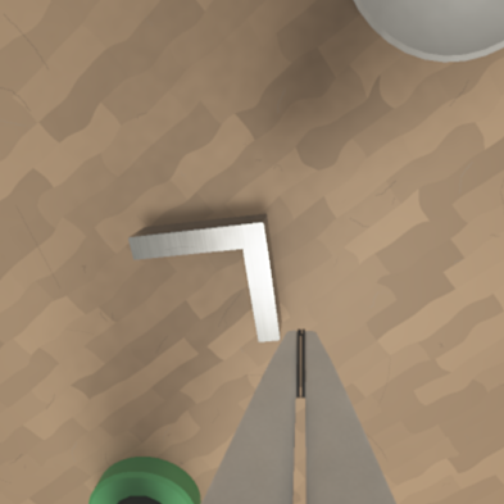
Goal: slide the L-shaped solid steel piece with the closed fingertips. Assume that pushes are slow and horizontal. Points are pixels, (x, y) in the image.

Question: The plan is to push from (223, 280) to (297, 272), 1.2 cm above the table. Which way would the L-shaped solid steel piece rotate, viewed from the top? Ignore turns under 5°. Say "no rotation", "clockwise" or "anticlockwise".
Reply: anticlockwise
